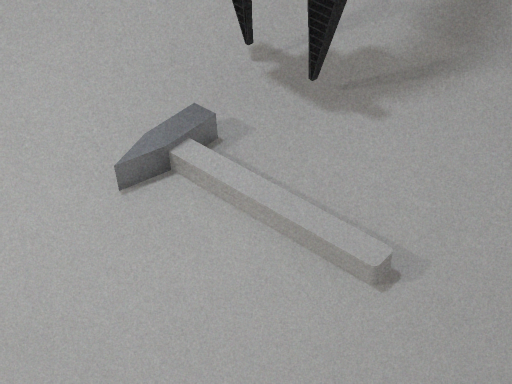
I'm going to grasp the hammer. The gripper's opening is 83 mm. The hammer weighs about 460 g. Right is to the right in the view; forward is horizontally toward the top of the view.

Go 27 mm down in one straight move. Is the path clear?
No
